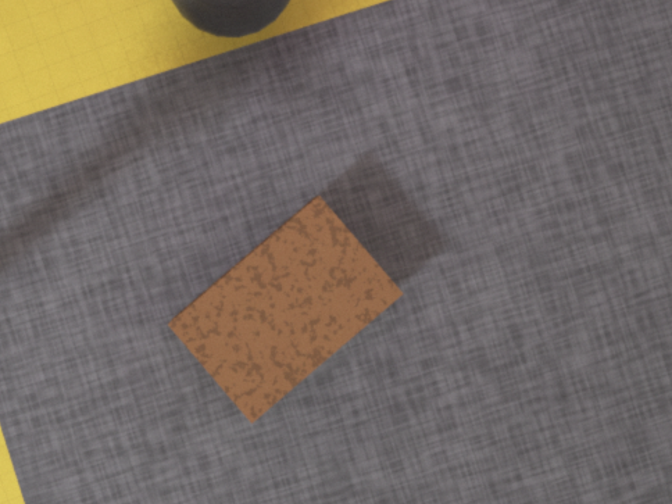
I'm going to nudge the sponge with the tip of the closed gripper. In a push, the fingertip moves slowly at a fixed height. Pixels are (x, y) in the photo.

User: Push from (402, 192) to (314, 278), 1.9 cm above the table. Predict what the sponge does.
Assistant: It slides along with almost no turn.
